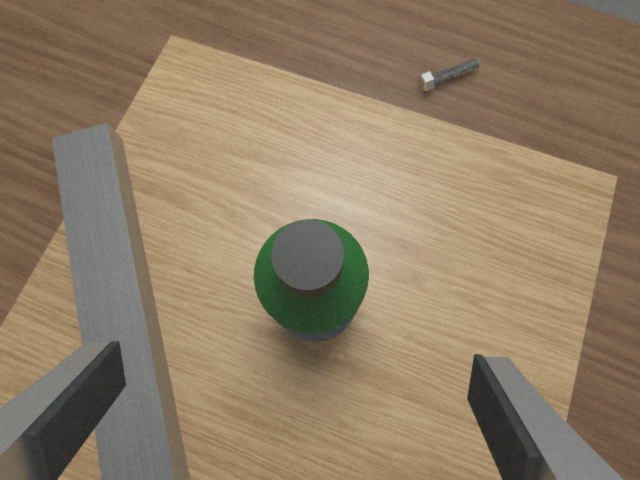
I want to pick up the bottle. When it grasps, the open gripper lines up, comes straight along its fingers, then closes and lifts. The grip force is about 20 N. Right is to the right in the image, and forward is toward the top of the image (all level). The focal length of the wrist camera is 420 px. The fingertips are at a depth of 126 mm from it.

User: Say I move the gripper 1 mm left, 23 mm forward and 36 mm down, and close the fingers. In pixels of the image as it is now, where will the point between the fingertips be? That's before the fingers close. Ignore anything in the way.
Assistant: (301, 307)

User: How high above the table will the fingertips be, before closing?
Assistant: 111 mm

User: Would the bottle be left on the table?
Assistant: Yes.

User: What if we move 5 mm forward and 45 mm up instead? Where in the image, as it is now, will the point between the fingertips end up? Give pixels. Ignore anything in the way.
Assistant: (278, 348)

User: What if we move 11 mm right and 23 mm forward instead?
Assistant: (329, 292)
